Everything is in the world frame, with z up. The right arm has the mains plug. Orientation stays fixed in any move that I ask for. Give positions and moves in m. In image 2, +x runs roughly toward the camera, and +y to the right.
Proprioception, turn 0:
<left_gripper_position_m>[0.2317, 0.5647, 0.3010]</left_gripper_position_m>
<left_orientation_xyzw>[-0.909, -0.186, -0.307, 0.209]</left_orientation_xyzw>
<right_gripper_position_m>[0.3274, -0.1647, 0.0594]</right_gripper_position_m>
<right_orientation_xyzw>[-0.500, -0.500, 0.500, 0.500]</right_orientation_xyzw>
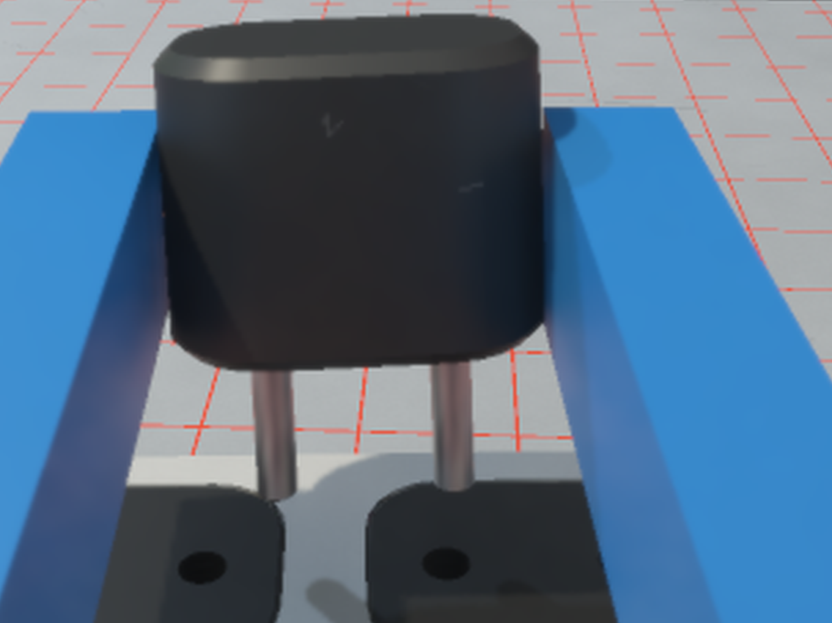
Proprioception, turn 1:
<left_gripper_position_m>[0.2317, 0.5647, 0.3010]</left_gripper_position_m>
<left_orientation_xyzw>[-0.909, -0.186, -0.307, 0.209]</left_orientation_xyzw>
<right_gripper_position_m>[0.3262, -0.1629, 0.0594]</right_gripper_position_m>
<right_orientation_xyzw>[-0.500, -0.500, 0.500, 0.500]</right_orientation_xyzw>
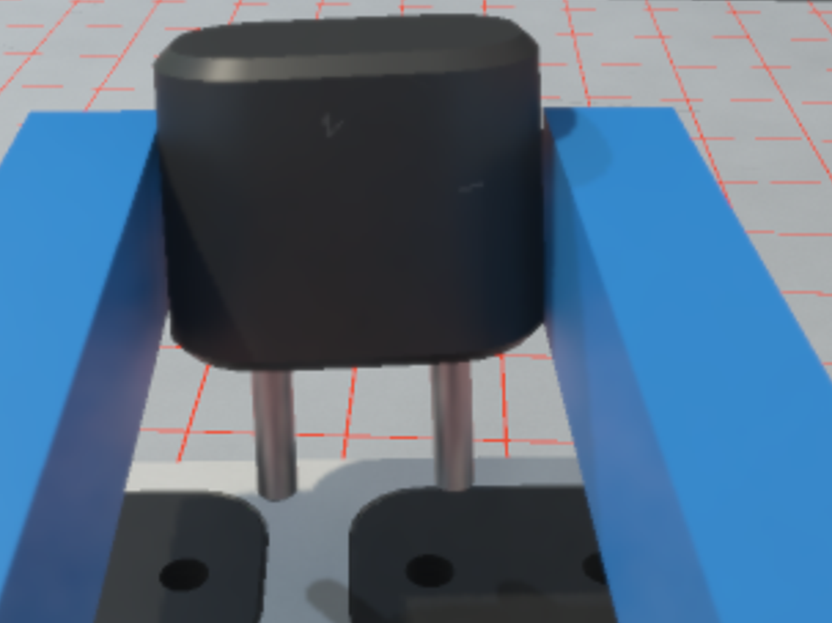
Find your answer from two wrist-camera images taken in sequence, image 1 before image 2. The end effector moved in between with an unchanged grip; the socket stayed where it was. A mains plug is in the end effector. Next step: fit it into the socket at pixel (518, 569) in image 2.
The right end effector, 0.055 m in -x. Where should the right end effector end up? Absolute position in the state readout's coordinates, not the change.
[0.2712, -0.1629, 0.0594]
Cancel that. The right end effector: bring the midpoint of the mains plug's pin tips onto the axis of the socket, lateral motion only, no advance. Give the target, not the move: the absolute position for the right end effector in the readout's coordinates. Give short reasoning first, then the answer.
Now at [0.3262, -0.1629, 0.0594]
Move by [0.0037, 0.0162, 0.0000]
x: 0.3262 + 0.0037 = 0.3299
y: -0.1629 + 0.0162 = -0.1467
z: 0.0594 + 0.0000 = 0.0594
So: [0.3299, -0.1467, 0.0594]
